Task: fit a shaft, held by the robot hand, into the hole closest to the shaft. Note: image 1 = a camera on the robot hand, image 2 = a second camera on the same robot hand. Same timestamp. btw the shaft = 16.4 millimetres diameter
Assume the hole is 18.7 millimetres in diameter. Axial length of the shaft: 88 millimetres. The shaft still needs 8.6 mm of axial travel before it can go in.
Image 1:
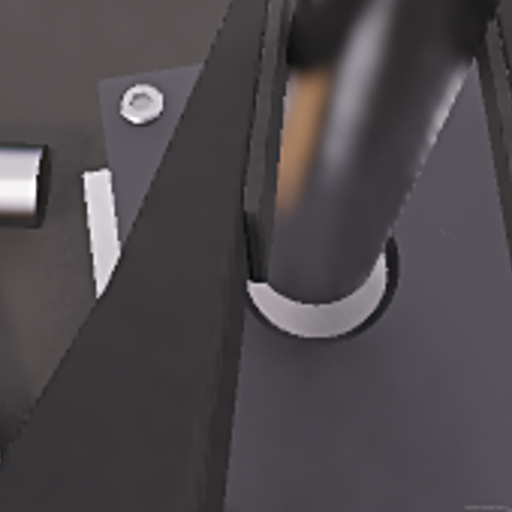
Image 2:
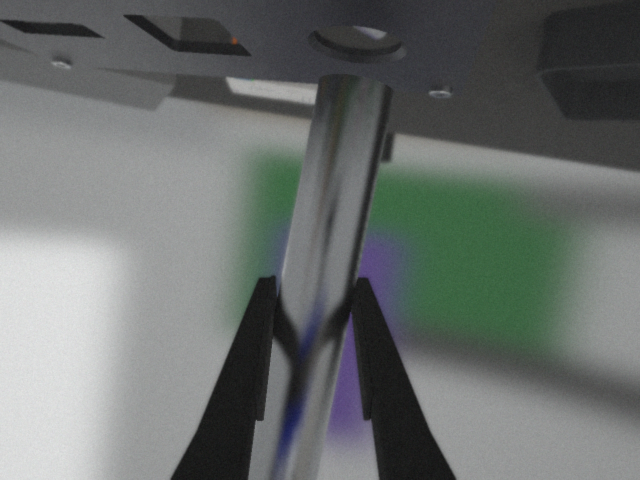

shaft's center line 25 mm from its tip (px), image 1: (343, 151)
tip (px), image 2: (356, 87)

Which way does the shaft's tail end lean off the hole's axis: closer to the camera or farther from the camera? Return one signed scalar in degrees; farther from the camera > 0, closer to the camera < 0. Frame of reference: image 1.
-1
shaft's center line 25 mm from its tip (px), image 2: (333, 203)
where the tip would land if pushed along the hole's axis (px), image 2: (362, 46)
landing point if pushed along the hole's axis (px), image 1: (309, 264)
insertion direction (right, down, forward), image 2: [0.13, -0.99, -0.08]

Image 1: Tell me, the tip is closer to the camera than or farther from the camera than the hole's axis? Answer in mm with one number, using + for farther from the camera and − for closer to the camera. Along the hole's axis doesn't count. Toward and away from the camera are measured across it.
-0.6
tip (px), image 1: (314, 238)
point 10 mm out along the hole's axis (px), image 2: (350, 94)
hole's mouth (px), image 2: (357, 46)
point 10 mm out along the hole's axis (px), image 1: (323, 230)
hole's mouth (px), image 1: (317, 261)
